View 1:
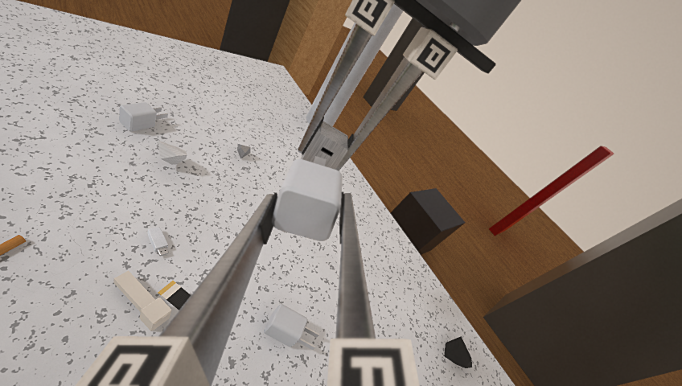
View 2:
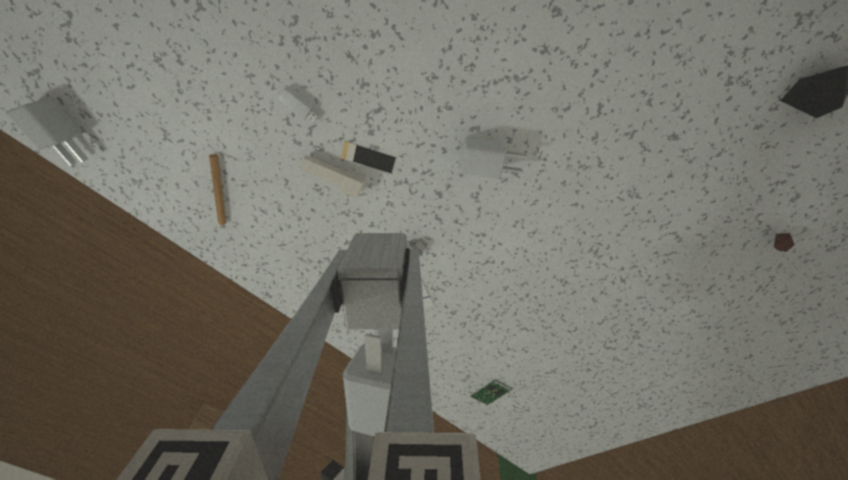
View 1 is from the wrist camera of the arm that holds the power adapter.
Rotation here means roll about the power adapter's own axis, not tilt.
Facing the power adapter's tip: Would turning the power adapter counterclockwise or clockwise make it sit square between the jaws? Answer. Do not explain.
Clockwise
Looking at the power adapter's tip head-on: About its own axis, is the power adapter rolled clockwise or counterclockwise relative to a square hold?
Counterclockwise
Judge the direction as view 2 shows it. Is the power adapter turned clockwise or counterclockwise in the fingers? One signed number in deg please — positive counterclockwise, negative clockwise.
20
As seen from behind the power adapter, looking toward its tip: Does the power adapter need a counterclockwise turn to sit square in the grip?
Yes
